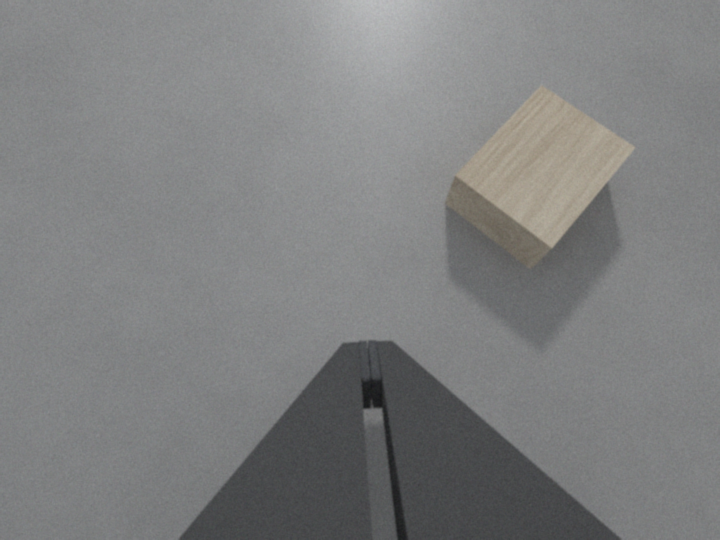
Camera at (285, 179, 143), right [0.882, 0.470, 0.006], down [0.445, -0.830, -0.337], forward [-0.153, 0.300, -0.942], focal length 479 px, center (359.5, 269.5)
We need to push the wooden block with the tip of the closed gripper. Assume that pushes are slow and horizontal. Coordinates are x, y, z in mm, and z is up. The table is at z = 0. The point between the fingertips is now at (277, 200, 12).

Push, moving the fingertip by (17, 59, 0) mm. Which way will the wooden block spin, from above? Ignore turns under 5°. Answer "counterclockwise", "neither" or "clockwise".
neither
